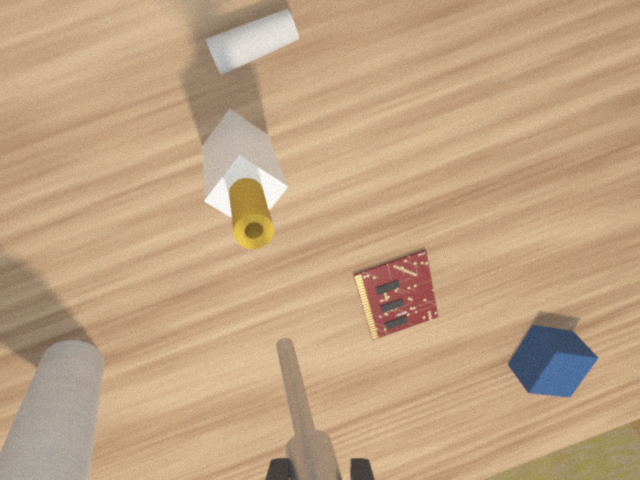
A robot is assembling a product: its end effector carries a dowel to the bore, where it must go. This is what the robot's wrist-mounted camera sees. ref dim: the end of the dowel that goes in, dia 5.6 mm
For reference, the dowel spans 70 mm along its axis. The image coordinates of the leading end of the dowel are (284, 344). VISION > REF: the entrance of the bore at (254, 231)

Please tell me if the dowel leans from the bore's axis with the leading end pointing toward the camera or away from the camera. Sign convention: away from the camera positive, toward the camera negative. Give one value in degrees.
2
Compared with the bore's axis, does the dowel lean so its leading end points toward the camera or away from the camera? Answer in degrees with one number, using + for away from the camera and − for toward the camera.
2
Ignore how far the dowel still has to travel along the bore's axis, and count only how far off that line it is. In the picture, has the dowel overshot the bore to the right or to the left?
It has overshot to the right.
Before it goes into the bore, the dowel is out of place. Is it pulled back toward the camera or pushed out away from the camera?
Pushed out
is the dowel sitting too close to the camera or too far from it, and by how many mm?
too far from the camera, 30.8 mm
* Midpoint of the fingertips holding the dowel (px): (319, 466)
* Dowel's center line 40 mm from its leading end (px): (307, 444)
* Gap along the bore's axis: 21.1 mm
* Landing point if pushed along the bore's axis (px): (275, 304)
